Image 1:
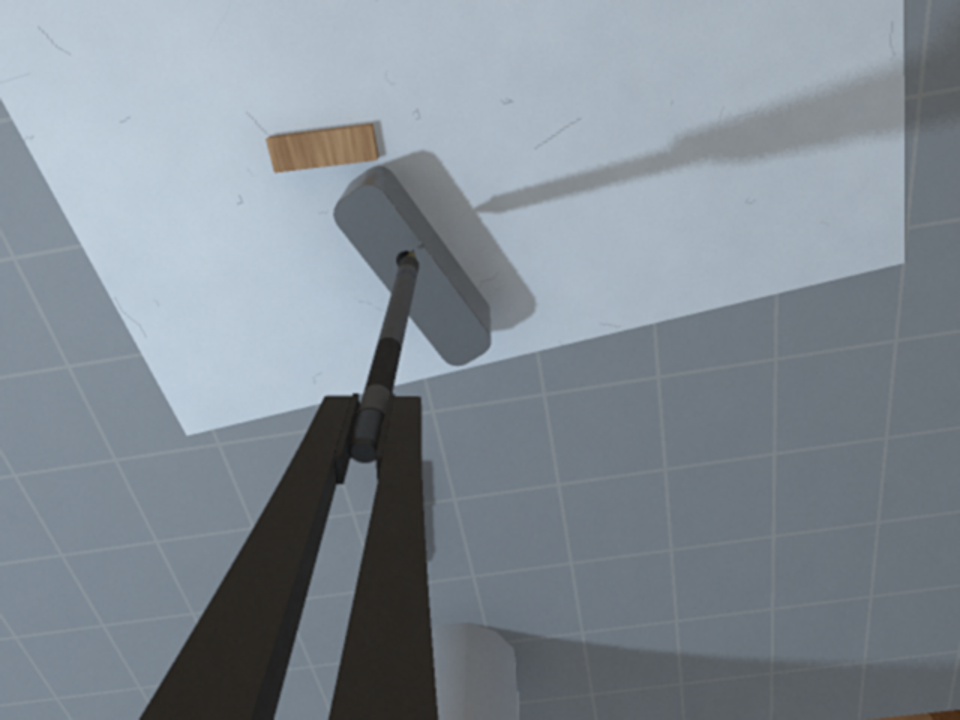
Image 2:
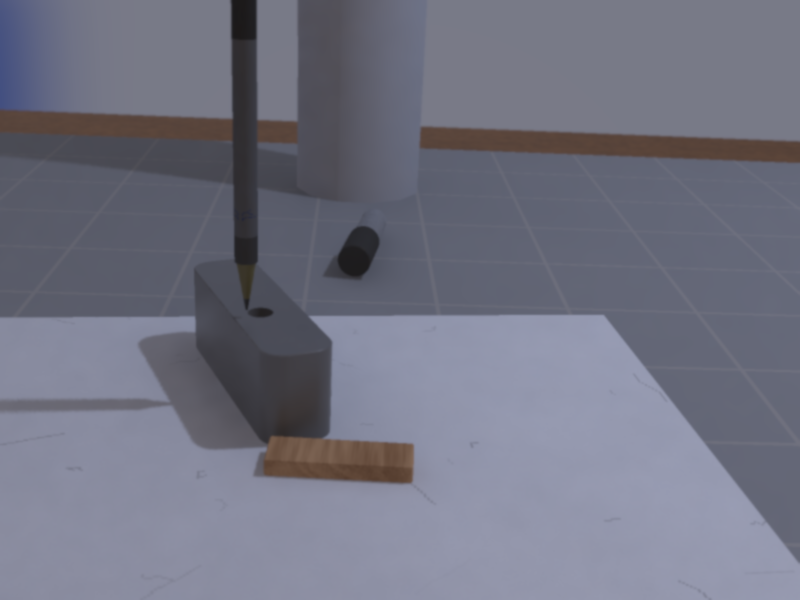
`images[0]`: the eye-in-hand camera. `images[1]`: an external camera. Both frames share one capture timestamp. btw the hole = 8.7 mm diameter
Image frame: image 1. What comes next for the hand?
Move the grasped pen 2 mm left and 6 mm to the far side. Then push it straight in.
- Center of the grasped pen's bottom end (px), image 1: x=413, y=250
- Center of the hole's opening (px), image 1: x=406, y=260
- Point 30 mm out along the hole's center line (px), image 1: x=399, y=288
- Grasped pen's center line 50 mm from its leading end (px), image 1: x=401, y=298
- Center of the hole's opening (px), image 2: x=260, y=312
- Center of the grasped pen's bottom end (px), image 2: x=246, y=309
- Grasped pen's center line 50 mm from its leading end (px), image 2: x=245, y=163
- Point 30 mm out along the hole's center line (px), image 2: x=260, y=228
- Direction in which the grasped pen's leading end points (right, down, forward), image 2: [-0.05, 0.93, 0.37]
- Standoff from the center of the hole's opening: 3 mm
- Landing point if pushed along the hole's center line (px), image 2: x=246, y=317
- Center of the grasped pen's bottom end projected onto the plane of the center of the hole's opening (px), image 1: x=413, y=248
